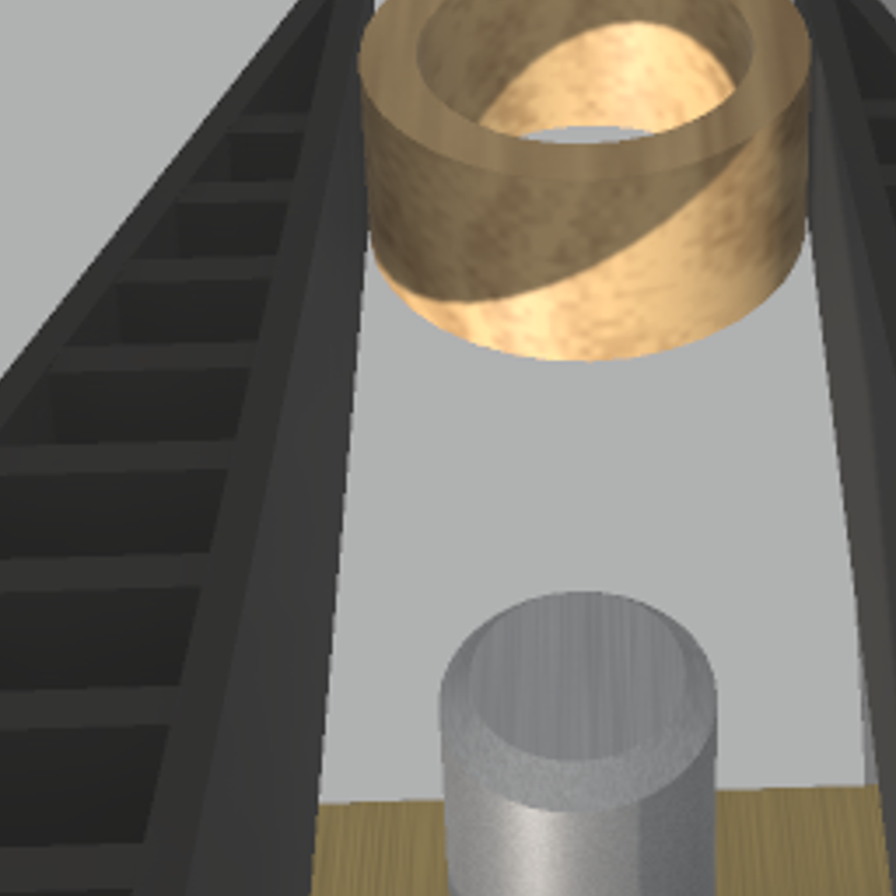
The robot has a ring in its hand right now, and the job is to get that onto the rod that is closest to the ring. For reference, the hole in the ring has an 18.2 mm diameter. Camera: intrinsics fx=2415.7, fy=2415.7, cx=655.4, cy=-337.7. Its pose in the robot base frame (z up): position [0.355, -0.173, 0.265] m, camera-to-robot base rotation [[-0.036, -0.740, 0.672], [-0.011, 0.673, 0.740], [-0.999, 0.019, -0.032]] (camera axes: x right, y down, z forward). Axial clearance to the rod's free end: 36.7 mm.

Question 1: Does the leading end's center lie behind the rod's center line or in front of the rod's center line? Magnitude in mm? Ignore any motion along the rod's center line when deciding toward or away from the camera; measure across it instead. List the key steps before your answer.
Leading end at [588, 219], rod at [577, 672]
Gap along the axis ≈ 36.7 mm
Pushed straight on, it lands at [597, 706]
Its miss has a component of 33.9 px toward the viewer
Scale that way ≈ 12.67 px/mm
Offset = 33.9 / 12.67 = 2.7 mm
Answer: In front, 2.7 mm
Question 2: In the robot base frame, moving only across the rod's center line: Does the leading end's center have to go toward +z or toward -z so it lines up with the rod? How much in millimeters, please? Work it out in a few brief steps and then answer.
Move to the right ≈ -1.2 mm, along [0.01, 0.00, -1.00]
Move away from the viewer ≈ 2.7 mm, along [0.91, 0.41, 0.01]
z: -1.2 × -1.0 + 2.7 × 0.01 = 1.2 mm
Answer: +z, 1.2 mm
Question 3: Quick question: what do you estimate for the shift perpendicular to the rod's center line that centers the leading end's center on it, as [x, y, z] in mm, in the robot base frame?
[2.4, 1.1, 1.2]
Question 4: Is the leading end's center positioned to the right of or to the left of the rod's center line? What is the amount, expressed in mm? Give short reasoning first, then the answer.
Leading end at [588, 219], rod at [577, 672]
Gap along the axis ≈ 36.7 mm
Pushed straight on, it lands at [597, 706]
Its miss has a component of 19.6 px to the right
Scale that way ≈ 16.0 px/mm
Offset = 19.6 / 16.0 = 1.2 mm
Answer: Right, 1.2 mm
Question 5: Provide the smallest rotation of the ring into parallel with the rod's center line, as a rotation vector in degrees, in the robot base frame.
[0, 0, 0]
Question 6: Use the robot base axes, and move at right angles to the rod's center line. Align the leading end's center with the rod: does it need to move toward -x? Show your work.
Move to the right ≈ -1.2 mm, along [0.01, 0.00, -1.00]
Move away from the viewer ≈ 2.7 mm, along [0.91, 0.41, 0.01]
x: -1.2 × 0.01 + 2.7 × 0.91 = 2.4 mm
Answer: No
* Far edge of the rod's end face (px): [576, 591]
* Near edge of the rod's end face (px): [578, 761]
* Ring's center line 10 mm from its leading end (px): [585, 68]
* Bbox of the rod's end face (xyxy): [469, 591, 685, 761]
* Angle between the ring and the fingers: 90°
